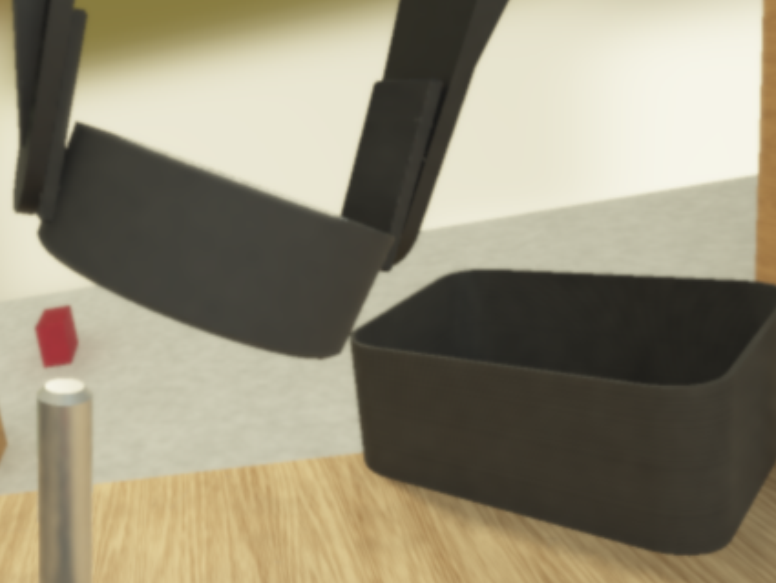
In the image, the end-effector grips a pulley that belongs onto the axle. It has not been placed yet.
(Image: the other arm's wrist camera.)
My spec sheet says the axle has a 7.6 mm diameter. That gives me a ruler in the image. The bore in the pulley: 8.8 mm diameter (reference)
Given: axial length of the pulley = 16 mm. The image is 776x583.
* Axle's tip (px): (64, 385)
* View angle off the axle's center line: 69 deg
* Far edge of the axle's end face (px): (66, 378)

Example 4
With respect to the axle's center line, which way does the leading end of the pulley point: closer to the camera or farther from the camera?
Closer

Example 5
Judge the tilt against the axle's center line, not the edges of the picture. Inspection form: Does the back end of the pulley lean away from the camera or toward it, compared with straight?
The back end leans 2° away from the camera.
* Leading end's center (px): (184, 290)
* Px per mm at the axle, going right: 7.5
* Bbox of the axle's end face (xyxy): [45, 378, 83, 393]
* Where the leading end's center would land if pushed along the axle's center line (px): (181, 377)
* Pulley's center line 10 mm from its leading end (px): (213, 219)

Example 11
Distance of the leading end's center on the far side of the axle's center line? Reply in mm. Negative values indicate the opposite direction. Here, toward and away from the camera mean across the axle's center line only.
4.3

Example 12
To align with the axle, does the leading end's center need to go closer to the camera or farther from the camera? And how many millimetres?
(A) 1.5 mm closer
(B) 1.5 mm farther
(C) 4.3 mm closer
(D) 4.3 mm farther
C
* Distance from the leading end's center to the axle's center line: 16.2 mm
